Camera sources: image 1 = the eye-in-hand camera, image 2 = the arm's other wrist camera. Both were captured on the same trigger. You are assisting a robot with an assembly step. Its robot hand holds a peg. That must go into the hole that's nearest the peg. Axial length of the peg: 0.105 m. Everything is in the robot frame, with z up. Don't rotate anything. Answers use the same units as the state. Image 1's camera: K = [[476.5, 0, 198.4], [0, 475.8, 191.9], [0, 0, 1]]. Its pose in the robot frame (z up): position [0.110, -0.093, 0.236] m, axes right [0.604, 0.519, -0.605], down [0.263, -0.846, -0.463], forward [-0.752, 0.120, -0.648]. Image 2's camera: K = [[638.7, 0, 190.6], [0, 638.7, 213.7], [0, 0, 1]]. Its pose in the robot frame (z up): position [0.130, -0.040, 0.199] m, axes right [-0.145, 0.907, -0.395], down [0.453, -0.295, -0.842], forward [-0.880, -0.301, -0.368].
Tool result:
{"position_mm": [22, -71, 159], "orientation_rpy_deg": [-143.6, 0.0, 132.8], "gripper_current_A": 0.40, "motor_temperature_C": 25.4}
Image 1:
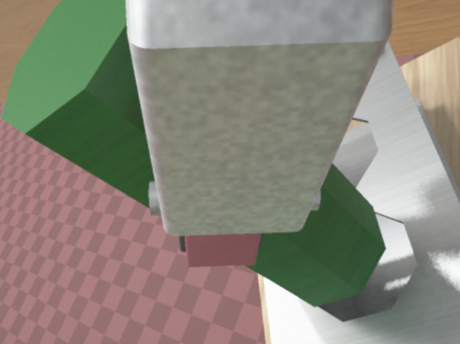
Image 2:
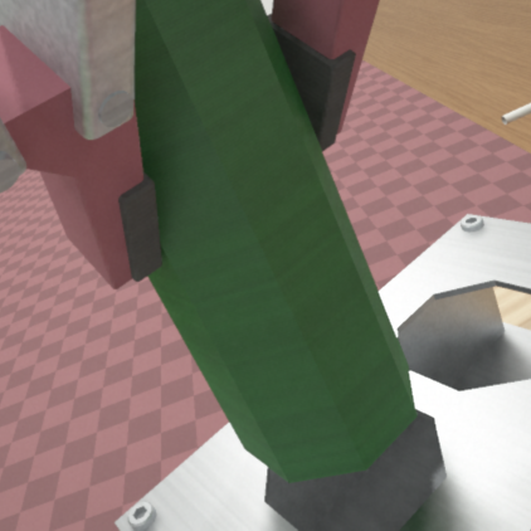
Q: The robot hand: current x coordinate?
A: 22 mm
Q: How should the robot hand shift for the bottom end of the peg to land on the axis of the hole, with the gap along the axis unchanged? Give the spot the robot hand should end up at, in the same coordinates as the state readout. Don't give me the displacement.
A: [27, -70, 159]
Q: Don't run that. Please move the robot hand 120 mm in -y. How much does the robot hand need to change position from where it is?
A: [0, -120, 0]
